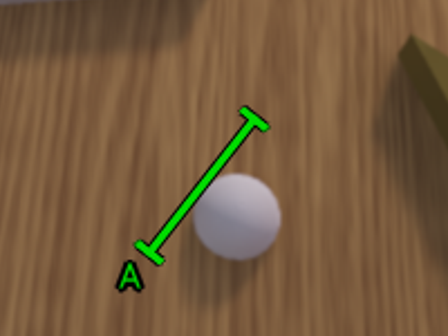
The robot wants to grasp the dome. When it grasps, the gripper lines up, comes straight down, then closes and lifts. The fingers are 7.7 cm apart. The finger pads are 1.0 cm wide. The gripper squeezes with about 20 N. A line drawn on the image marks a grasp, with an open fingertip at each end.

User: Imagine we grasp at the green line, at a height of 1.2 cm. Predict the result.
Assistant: The fingers miss it, and close on air.
